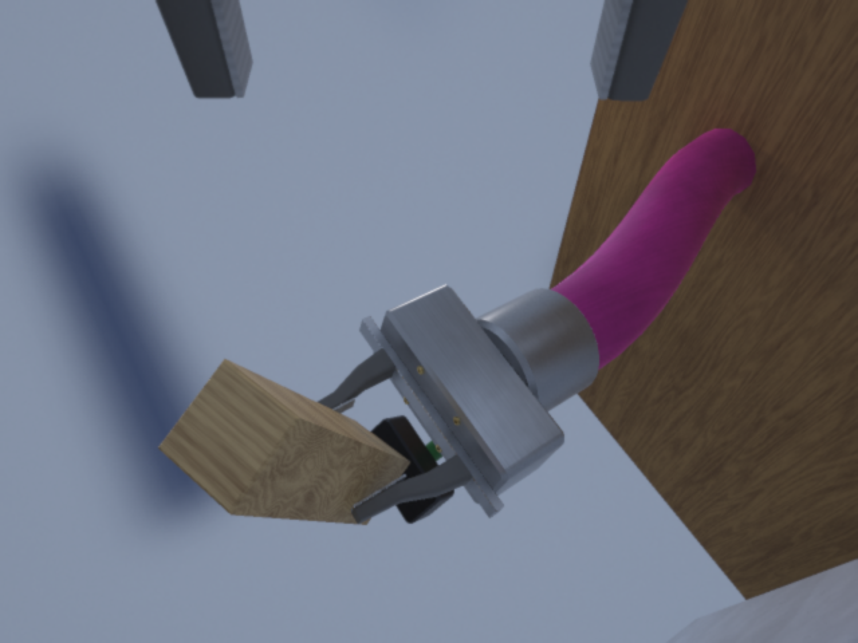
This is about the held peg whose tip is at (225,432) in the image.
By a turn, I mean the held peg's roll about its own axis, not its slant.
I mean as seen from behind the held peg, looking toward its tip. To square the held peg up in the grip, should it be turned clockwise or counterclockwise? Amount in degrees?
counterclockwise, 19°
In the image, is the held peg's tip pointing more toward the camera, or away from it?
toward
